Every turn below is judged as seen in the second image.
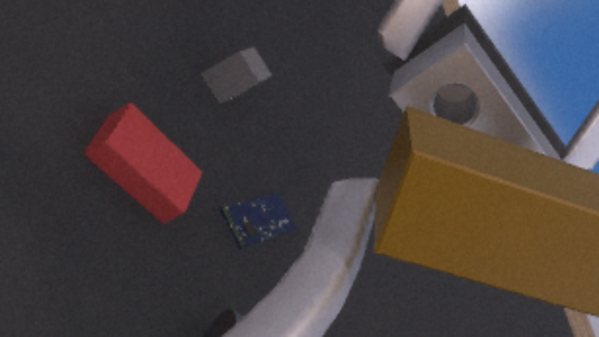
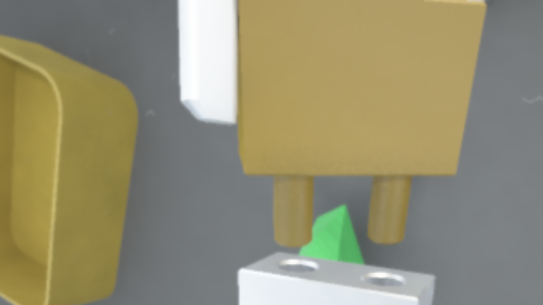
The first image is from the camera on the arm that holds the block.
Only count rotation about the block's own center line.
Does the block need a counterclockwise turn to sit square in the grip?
yes
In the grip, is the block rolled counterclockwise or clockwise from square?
clockwise
